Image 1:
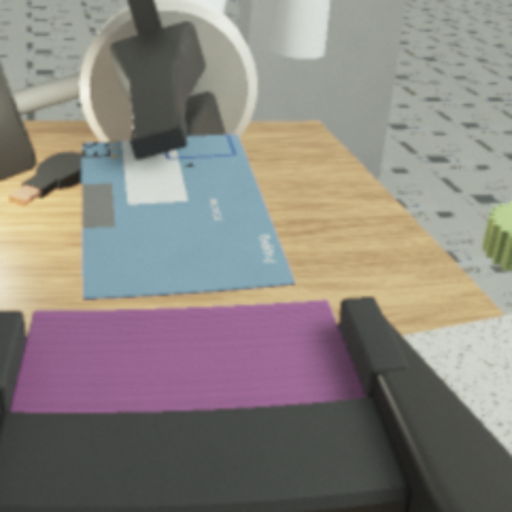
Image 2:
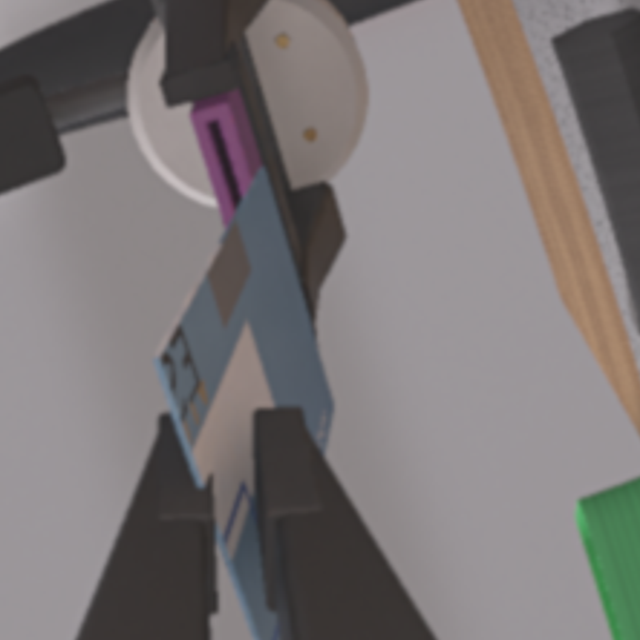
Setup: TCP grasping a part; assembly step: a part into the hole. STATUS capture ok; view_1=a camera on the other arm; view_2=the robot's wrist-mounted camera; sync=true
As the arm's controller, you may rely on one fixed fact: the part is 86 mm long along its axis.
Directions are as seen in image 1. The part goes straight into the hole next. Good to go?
No. Tilt the part's back end 3.4° right and 8.0° away from the camera, pivoting on its tip. Move the part 2.7 mm left and 10.4 mm toward the camera. Then slide it straight in.
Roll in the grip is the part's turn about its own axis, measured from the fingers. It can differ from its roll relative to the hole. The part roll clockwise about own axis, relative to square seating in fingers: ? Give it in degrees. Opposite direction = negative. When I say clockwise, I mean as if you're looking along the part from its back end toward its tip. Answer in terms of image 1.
-14.9
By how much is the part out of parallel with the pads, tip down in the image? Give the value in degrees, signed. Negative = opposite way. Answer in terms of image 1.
13.0
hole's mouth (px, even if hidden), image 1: [181, 324]
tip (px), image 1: [190, 293]
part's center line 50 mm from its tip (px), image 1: [170, 192]
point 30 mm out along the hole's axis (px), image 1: [176, 259]
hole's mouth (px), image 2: [247, 234]
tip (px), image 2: [299, 291]
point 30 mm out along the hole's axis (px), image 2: [245, 288]
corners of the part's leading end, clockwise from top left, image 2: [262, 174], [266, 172], [333, 399], [329, 400]
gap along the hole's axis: 30.7 mm
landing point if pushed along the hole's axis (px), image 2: [295, 236]
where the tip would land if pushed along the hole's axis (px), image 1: [197, 363]
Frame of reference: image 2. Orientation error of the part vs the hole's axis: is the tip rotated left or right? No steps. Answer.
right
